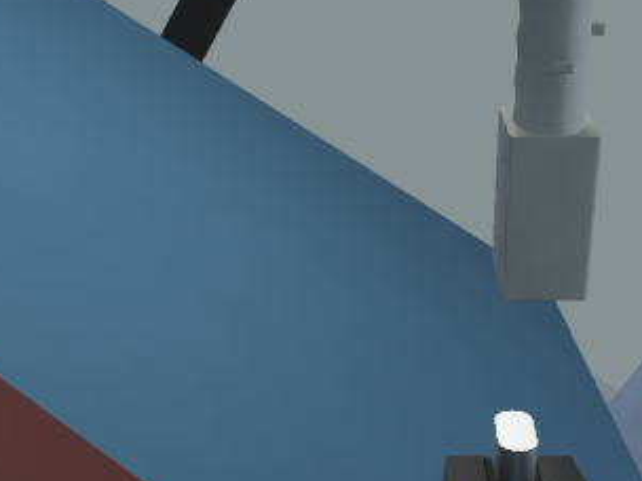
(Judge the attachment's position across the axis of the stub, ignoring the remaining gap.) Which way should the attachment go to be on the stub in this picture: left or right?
left
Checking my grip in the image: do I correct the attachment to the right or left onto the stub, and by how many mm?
Left, 1.8 mm
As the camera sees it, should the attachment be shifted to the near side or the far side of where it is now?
the near side
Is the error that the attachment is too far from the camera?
Yes
